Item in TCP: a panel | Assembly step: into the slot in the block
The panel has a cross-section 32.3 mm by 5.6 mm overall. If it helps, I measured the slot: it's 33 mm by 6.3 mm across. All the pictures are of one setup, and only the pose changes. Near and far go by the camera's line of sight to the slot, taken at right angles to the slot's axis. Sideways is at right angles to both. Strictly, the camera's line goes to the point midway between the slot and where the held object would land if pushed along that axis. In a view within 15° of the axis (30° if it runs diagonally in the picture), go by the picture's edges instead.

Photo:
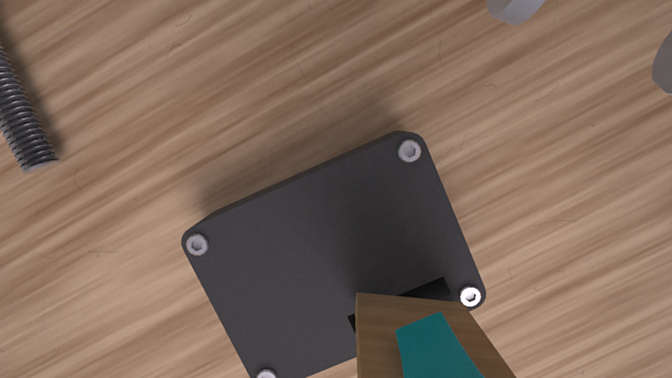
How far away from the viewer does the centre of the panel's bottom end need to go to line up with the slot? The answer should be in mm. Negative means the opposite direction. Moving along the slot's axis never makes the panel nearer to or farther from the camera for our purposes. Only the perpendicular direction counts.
1
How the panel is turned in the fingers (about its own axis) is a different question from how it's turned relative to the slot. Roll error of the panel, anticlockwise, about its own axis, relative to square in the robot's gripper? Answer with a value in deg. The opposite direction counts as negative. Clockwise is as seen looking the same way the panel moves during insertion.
-29
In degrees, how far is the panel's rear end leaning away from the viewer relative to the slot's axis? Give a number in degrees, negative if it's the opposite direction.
-3
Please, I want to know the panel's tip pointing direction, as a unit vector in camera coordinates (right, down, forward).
[0.03, -0.11, 0.99]

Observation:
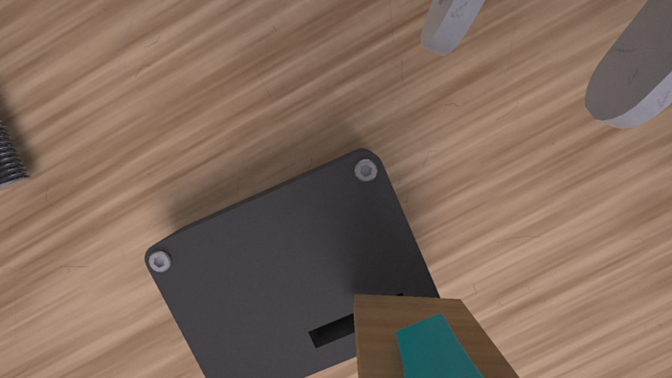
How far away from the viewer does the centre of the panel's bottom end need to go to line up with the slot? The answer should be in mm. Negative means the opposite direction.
4
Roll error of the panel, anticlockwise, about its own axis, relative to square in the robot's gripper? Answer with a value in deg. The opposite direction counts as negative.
-27
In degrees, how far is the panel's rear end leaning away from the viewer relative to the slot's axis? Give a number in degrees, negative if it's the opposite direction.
-2
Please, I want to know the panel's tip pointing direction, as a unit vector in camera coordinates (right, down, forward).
[0.01, -0.12, 0.99]

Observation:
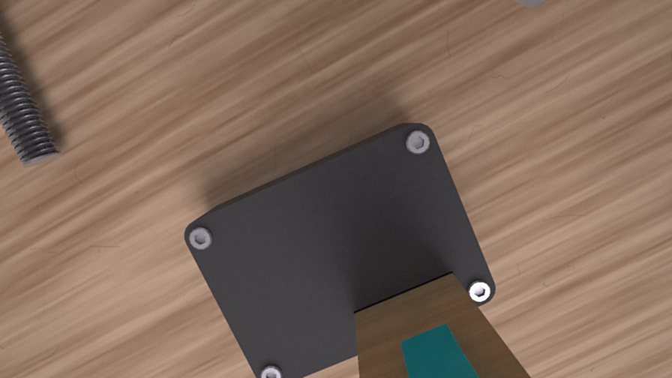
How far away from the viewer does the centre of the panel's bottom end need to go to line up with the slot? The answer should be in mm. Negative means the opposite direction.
0
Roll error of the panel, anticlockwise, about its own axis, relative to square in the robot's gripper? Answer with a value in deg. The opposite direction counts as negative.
0
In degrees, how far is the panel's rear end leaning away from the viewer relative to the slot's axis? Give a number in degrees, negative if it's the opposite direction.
0
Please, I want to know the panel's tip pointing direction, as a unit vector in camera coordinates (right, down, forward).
[0.01, -0.16, 0.99]

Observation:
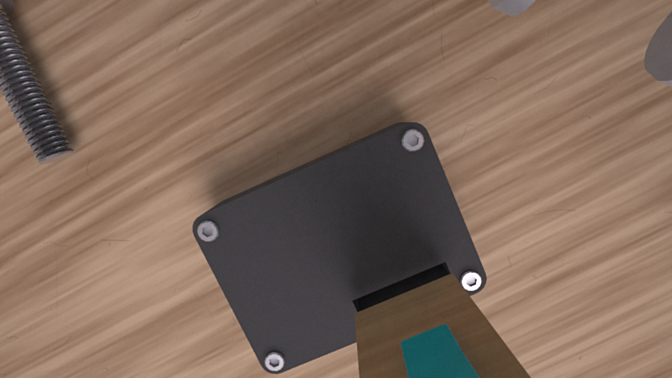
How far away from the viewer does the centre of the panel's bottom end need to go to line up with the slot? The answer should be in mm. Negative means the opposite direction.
0
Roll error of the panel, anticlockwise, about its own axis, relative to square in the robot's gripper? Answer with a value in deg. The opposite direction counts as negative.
0
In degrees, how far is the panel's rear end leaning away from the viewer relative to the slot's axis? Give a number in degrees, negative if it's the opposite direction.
0
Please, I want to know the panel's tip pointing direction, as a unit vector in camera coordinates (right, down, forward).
[0.01, -0.16, 0.99]

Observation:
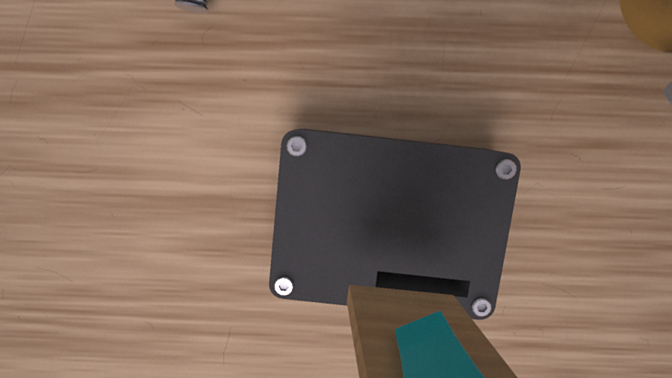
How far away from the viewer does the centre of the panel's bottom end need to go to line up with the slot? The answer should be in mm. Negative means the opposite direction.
7
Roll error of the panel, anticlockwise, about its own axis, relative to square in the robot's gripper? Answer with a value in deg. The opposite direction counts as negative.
-31
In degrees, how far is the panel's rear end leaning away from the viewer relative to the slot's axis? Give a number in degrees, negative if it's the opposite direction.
2
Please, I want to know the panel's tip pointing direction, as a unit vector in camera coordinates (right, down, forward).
[-0.05, -0.17, 0.98]

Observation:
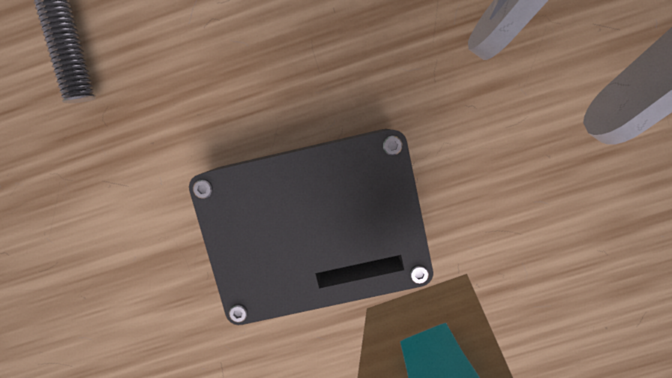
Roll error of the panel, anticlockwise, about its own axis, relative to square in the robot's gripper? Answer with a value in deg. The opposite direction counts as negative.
0
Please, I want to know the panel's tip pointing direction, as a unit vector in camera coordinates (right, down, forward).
[0.14, -0.19, 0.97]

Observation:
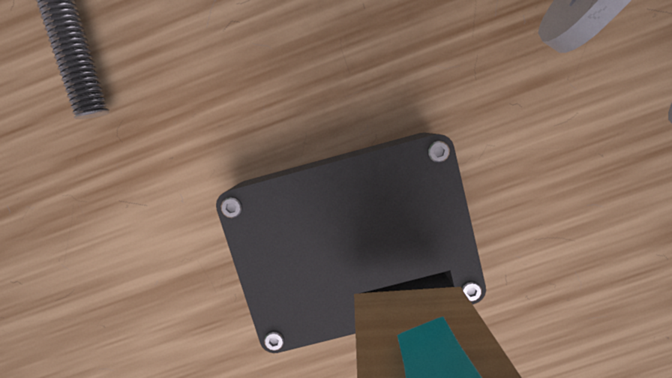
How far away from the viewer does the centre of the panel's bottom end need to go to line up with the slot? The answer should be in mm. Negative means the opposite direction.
4
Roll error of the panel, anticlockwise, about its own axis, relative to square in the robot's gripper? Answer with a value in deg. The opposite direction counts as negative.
-19
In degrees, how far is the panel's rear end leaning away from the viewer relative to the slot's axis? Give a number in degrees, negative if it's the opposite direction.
0
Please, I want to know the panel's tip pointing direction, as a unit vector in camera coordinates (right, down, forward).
[0.03, -0.17, 0.99]

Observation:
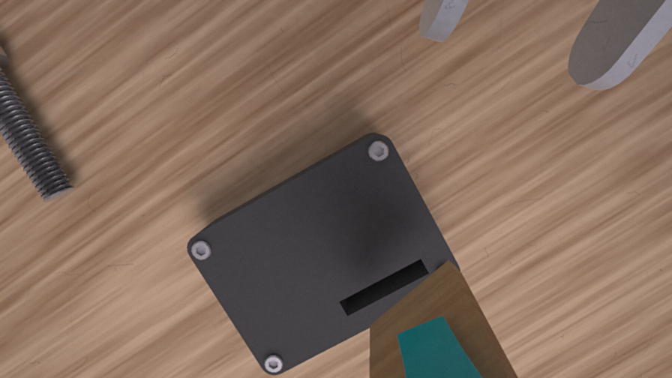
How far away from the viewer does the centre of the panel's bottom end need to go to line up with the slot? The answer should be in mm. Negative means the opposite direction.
2
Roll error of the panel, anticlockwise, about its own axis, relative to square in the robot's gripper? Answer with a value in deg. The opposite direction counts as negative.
20
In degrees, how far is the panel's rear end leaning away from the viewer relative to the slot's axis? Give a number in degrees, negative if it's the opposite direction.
1
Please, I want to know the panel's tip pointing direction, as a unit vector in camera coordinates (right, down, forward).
[0.08, -0.20, 0.98]
